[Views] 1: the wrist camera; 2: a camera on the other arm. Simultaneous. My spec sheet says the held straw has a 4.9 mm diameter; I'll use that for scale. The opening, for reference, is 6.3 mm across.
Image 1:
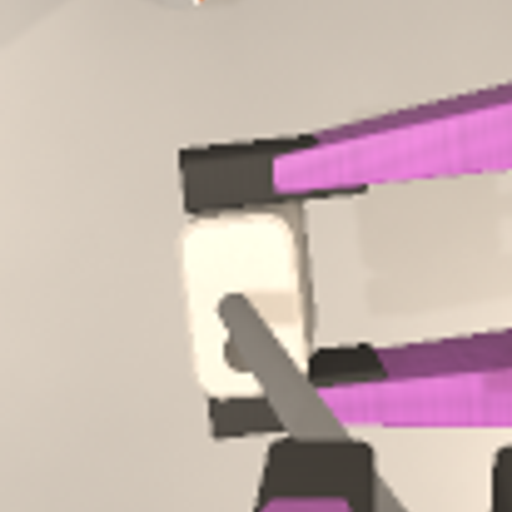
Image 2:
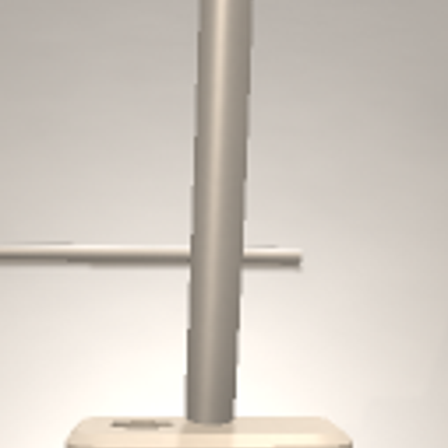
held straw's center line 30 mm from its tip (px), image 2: [222, 105]
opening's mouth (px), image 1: [244, 352]
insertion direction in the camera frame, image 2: [0.00, 1.00, 0.04]
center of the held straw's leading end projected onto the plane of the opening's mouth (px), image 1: [234, 308]
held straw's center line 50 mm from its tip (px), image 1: [285, 385]
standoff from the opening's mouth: 0.7 mm
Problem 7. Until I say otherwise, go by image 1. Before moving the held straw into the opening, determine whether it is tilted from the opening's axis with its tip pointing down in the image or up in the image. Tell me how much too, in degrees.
down, 2.9 degrees
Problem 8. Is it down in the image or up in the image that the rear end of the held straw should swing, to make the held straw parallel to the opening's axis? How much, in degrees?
down, 2.9 degrees
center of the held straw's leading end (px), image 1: [234, 309]
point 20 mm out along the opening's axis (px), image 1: [231, 390]
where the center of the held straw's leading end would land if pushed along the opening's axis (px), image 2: [209, 423]
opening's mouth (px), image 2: [141, 424]
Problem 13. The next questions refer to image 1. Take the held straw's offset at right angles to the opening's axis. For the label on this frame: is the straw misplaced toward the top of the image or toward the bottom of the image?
Top
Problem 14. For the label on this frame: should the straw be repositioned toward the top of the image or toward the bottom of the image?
Bottom
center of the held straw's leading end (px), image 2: [209, 416]
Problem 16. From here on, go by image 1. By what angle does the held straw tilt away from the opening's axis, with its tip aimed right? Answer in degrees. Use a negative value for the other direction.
-11.9
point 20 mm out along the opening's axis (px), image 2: [141, 217]
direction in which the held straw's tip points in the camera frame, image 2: [-0.03, 0.97, 0.25]
